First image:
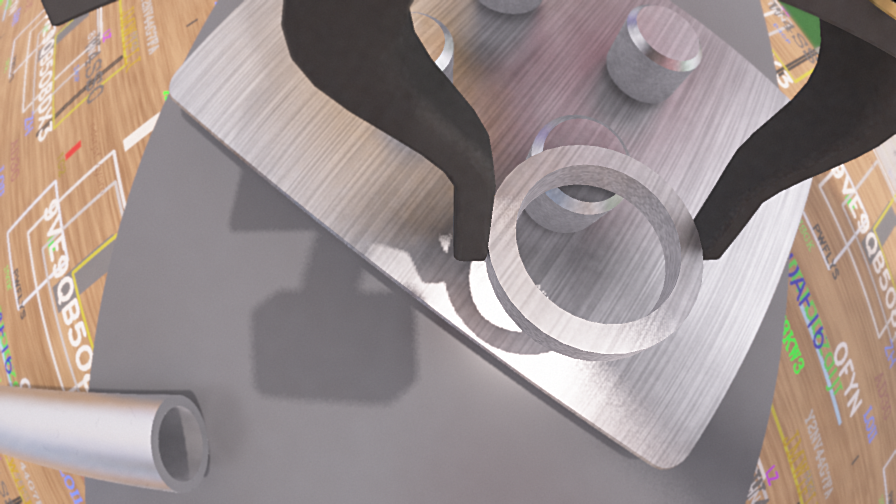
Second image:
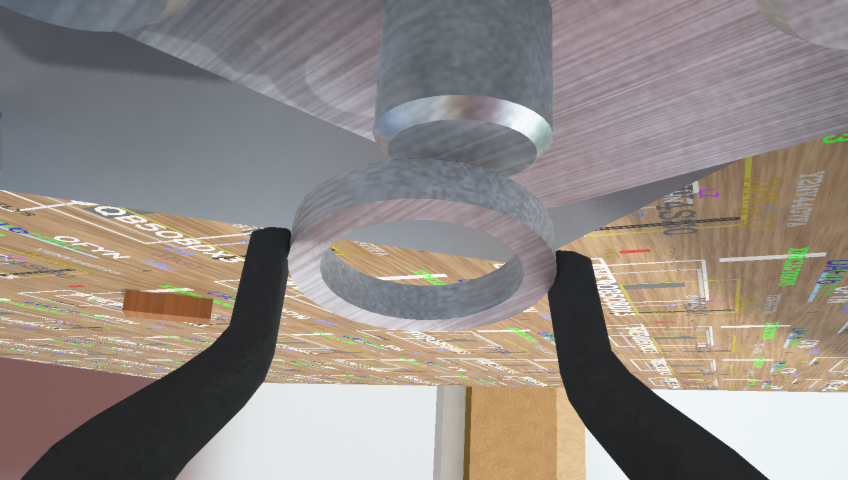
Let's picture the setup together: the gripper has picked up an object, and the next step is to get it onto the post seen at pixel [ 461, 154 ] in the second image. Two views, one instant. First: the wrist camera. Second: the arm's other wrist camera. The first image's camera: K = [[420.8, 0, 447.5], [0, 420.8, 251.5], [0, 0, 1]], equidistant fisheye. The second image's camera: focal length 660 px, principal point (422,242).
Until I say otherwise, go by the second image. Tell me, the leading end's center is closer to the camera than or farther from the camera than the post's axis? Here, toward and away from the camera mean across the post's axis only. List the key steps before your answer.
The second image: leading end at (423,239), post at (461,154)
The first image: leading end at (591,253), post at (586,158)
Let g be the gap along the axis, d the offset away from the second image's camera, and s the offset to the right in the second image
s ≈ -4.9 mm
In the second image it looks 13.2 mm out along the axis: 0.91 g + 0.41 d + 0.01 s = 13.2
In the first image it looks -12.5 mm out along the axis: 0.49 g - 0.59 d + 0.65 s = -12.5
Solving: g = 5.4 mm, d = 20.3 mm
Answer: farther
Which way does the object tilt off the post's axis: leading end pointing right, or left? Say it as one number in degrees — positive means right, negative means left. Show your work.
Leading end at (423,239)
10 mm back along its center line: (421,296)
If it were straight, that would be at (419,302)
The difference has a component of 1.6 px right
At about 6.7 px/mm, that's 1.6 / 6.7 = 0.2 mm
Its rear end leans asin(0.2 / 10) = 1° that way, so its leading end points left
Answer: -1
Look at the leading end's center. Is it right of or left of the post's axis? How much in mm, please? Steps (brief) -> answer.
Leading end at (423,239), post at (461,154)
Gap along the axis ≈ 5.3 mm
Pushed straight on, it lands at (424,206)
Its miss has a component of 34.2 px left
Scale that way ≈ 7.01 px/mm
Offset = 34.2 / 7.01 = 4.9 mm
Answer: left, 4.9 mm
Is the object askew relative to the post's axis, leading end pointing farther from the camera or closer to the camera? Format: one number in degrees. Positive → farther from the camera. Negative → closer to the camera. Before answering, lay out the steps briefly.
If it were straight, the object would be seen about 73° from end-on
It's seen about 58° from end-on
Its rear end leans 73 - 58 = 15° closer to the camera, so its leading end points farther from the camera
Answer: +15
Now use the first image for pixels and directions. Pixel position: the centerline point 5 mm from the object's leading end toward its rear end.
(600,241)
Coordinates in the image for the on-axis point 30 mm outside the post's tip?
(646,83)
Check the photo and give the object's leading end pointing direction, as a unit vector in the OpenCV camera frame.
[0.01, 0.42, 0.91]
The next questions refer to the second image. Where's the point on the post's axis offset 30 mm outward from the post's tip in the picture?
(452,393)
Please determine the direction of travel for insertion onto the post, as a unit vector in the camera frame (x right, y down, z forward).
[0.05, -0.96, 0.29]
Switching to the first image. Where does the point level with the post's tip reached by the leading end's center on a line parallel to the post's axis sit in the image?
(583,258)
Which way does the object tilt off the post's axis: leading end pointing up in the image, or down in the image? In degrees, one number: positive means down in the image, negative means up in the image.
+15
